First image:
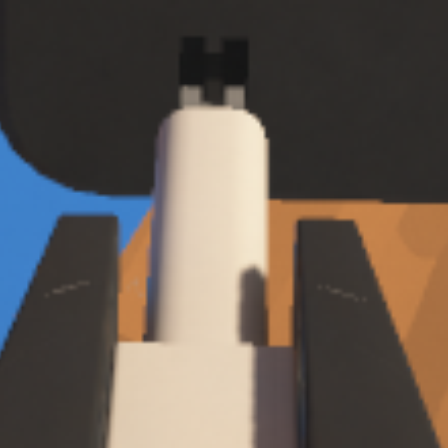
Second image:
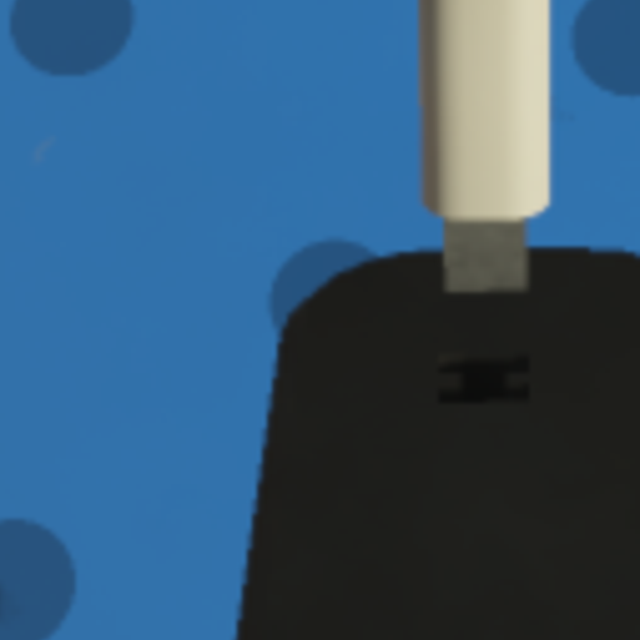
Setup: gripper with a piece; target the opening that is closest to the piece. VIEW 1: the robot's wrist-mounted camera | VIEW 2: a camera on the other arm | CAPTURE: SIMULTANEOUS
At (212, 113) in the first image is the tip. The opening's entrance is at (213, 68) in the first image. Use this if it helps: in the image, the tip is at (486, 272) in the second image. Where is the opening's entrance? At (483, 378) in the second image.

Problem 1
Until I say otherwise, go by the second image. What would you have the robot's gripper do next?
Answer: It's lined up and straight, so slide it straight in.
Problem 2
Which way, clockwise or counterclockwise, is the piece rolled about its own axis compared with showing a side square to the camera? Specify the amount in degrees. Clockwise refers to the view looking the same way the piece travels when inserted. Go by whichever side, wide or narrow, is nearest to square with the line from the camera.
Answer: Unclear from this view: probably between 22° clockwise and 8° counterclockwise. I'd look again from closer, or from another side.
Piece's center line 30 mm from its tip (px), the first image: (203, 424)
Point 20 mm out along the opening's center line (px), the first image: (209, 246)
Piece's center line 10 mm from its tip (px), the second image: (484, 85)
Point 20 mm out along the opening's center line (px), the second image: (480, 5)
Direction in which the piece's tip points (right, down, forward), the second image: [0.00, 0.94, 0.34]
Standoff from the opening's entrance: 6 mm
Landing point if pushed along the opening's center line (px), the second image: (486, 378)
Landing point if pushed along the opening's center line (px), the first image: (213, 65)
